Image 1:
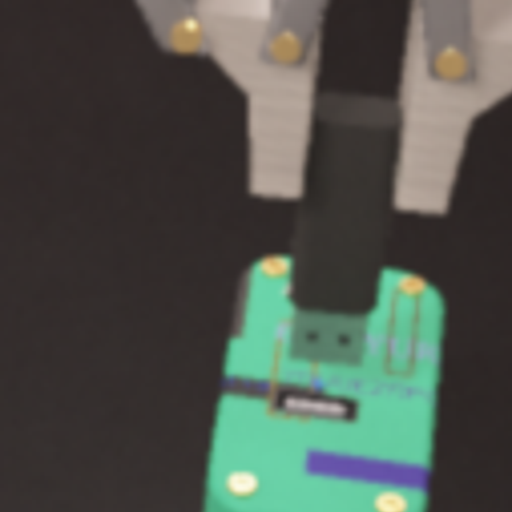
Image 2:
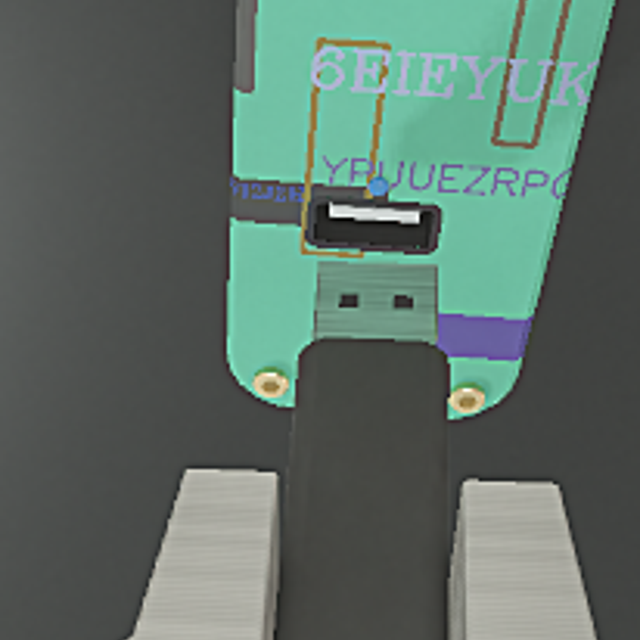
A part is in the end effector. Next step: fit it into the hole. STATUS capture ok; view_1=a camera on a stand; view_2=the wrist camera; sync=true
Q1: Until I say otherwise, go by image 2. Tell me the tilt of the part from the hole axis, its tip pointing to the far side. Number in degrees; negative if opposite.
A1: -3.4

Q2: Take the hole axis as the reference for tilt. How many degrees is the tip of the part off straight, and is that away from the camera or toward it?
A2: 3.4°, toward the camera

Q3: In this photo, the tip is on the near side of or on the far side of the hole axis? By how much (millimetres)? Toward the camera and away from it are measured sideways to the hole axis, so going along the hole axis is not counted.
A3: Near side, 1.1 mm

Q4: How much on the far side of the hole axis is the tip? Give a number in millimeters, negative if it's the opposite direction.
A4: -1.1
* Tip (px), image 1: (325, 355)
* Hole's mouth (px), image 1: (315, 405)
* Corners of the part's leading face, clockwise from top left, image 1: (288, 342), (362, 350), (362, 368), (287, 361)
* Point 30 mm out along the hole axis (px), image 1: (334, 257)
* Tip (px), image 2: (377, 277)
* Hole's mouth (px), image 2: (373, 225)
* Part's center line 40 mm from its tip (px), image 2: (361, 606)
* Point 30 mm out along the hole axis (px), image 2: (363, 431)
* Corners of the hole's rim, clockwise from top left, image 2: (316, 202), (435, 211), (428, 248), (313, 240)
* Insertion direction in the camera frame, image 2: [0.10, -0.79, 0.61]
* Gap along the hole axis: 9.5 mm
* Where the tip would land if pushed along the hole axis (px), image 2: (379, 217)
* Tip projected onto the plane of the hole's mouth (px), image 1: (319, 401)
